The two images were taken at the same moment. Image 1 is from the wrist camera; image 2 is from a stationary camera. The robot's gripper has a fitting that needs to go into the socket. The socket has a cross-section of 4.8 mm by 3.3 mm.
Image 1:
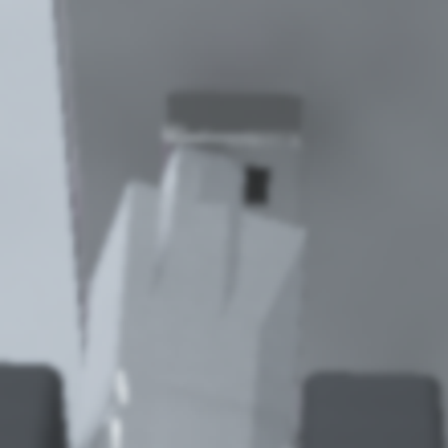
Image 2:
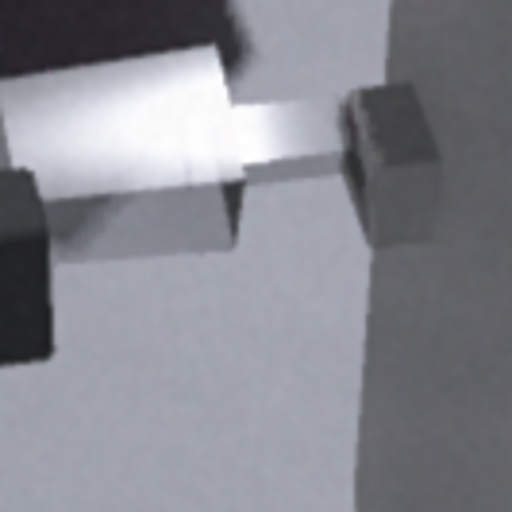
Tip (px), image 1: [204, 168]
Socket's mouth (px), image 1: [233, 185]
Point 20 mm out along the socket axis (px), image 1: [221, 403]
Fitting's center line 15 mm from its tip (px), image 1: [192, 327]
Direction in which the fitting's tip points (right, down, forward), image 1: [0.03, -0.71, 0.70]
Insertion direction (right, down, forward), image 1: [0.03, -0.71, 0.70]
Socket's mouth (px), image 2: [356, 170]
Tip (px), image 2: [345, 134]
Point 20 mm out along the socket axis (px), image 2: [86, 203]
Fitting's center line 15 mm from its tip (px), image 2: [143, 159]
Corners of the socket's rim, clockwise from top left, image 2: [350, 130], [365, 172], [363, 210], [347, 167]
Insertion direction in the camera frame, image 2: [0.98, -0.16, 0.14]
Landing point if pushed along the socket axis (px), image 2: [351, 133]
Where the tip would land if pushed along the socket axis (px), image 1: [204, 163]
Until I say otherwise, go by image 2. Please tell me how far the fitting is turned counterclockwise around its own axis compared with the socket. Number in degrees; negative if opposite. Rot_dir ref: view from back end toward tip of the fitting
-18
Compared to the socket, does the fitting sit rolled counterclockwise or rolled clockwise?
Clockwise
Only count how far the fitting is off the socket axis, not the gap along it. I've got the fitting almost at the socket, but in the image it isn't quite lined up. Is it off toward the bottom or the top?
top
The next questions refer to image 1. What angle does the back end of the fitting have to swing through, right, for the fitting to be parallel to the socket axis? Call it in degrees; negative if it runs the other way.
0
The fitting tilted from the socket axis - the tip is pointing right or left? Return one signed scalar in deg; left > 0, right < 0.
0
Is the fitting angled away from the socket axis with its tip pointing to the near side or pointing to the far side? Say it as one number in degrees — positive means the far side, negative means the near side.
0
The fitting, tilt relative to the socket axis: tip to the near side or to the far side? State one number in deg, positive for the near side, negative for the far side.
0
